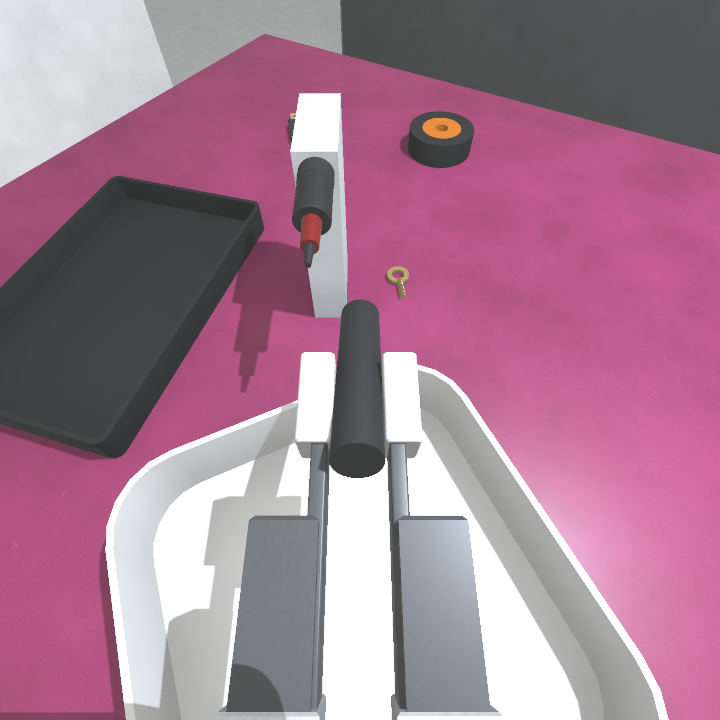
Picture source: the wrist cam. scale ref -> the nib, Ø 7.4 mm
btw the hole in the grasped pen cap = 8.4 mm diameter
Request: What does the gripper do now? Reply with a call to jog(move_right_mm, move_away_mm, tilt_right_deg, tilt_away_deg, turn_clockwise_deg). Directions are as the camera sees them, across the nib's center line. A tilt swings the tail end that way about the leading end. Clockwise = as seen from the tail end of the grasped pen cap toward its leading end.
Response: jog(-17.3, 3.5, 2, 18, 0)

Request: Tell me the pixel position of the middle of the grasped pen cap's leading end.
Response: (360, 315)

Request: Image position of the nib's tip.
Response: (307, 265)

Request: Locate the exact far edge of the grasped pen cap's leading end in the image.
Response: (358, 330)

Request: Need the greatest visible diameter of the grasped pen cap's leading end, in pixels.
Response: 38 px

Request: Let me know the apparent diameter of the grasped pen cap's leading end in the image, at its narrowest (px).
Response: 32 px

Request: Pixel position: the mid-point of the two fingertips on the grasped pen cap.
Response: (358, 364)

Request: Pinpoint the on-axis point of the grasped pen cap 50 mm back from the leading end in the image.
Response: (357, 445)

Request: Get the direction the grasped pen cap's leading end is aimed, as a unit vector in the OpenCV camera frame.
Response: [0.02, -0.64, 0.77]

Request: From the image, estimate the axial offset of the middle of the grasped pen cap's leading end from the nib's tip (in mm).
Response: 23.2 mm

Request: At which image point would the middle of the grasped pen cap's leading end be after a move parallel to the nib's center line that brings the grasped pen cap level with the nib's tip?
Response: (360, 260)
